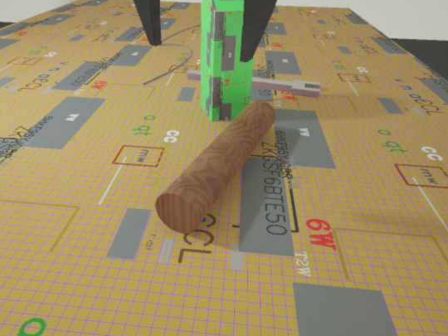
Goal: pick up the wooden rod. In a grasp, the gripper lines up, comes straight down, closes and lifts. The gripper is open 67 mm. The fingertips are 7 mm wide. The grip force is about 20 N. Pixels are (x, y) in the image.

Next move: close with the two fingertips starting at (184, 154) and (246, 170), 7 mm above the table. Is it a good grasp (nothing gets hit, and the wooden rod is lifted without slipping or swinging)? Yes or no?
Yes
